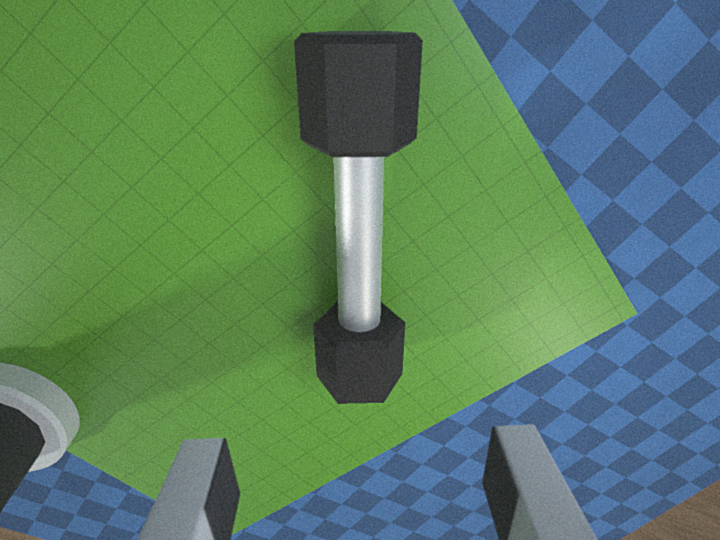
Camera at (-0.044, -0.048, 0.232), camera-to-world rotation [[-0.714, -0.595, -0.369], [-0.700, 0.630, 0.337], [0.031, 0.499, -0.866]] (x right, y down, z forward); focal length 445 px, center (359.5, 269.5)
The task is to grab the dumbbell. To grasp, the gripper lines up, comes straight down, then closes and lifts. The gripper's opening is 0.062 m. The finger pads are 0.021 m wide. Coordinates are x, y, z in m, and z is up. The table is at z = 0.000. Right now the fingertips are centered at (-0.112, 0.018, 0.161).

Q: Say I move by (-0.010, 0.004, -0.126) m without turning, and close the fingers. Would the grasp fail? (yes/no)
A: yes

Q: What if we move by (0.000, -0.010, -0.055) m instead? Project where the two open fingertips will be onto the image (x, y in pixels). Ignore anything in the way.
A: (286, 310) and (465, 303)

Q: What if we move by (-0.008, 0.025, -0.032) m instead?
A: (229, 429) and (416, 421)

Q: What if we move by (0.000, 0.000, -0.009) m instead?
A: (241, 437) and (477, 427)

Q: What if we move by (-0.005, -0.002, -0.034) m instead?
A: (273, 373) and (470, 365)

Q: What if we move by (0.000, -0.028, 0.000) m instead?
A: (309, 407) and (584, 395)
